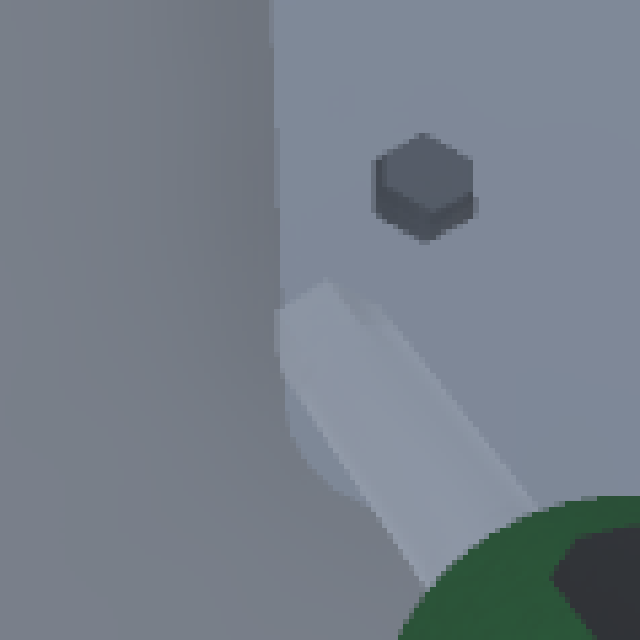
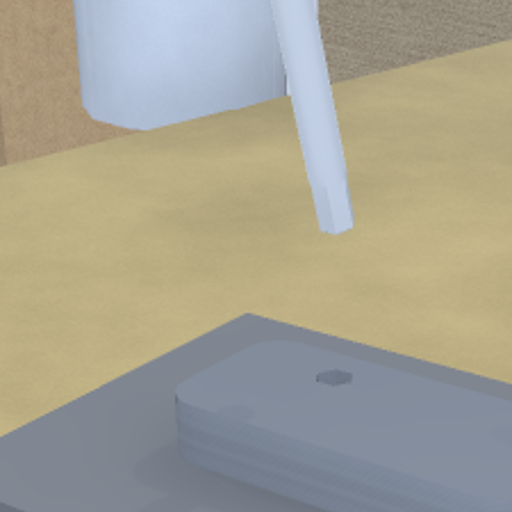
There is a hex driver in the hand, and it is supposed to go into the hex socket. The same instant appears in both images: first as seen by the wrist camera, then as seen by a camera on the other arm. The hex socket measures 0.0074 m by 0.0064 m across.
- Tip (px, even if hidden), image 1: x=327, y=334
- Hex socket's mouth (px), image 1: x=424, y=188
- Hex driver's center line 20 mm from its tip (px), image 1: x=400, y=435
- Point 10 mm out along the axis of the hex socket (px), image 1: x=413, y=227
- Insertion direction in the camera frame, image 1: [-0.02, -0.37, 0.93]
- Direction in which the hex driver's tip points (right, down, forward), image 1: [-0.30, -0.36, 0.88]
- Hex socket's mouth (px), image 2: x=334, y=377
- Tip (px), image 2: x=337, y=225
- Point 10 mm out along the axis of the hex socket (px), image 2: x=334, y=326
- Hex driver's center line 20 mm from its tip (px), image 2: x=317, y=125
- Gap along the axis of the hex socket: 27.6 mm
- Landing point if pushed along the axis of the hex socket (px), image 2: x=338, y=368
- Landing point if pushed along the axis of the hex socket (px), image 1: x=365, y=215

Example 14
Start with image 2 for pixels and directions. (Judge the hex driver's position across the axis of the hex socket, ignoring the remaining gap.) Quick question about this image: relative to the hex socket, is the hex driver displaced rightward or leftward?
It's displaced rightward.

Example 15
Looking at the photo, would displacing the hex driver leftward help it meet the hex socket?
Yes

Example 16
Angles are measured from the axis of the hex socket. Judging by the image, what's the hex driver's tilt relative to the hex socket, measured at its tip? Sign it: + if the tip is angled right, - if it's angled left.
10°

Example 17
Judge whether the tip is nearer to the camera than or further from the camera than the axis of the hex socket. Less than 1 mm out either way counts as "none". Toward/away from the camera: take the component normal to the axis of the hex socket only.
Further

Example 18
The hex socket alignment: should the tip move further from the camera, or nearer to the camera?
Nearer

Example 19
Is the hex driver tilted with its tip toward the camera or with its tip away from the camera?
It's tilted 13° with its tip away from the camera.
